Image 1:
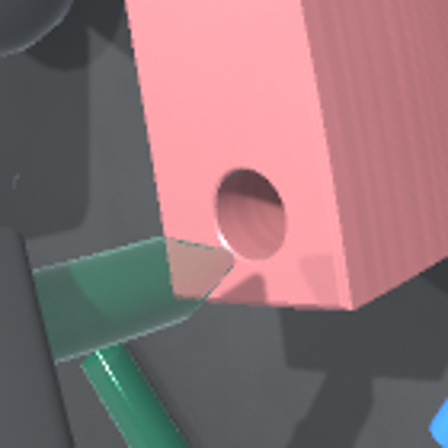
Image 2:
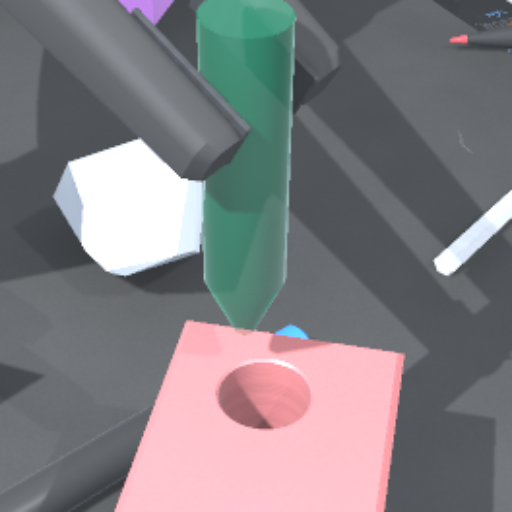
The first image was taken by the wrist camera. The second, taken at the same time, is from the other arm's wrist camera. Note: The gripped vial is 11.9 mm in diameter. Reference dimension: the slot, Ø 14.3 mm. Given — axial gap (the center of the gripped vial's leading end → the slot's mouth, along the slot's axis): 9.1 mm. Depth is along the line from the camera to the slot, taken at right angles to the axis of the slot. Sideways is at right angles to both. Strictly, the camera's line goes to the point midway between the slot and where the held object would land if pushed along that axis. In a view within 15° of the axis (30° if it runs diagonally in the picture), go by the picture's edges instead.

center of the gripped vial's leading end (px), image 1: (226, 259)
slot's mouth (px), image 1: (247, 216)
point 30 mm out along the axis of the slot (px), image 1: (80, 272)
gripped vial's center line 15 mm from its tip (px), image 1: (142, 287)
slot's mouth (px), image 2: (265, 392)
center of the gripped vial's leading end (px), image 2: (244, 328)
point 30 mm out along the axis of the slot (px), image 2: (273, 238)
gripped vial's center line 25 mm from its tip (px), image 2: (245, 196)
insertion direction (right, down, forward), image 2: [-0.08, 0.78, 0.62]
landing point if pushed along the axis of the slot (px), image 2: (243, 371)
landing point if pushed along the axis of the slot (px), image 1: (272, 241)
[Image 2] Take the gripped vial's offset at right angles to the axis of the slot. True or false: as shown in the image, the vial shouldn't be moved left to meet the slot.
True
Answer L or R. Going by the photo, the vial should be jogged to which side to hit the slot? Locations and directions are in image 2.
R
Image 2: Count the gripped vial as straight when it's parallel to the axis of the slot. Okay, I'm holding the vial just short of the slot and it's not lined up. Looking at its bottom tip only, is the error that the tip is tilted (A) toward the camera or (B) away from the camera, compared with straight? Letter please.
B
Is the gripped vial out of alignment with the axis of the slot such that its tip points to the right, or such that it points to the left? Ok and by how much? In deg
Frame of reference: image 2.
1° right
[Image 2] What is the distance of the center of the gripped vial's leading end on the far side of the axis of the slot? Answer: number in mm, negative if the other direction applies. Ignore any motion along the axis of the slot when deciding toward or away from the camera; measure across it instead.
4
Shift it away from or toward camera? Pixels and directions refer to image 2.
Toward
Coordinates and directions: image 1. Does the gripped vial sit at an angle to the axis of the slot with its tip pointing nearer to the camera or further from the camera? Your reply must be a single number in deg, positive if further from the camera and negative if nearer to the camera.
1
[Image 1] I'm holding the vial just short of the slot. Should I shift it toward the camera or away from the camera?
I should shift it away from the camera.
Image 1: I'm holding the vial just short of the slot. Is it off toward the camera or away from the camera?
It's off toward the camera.
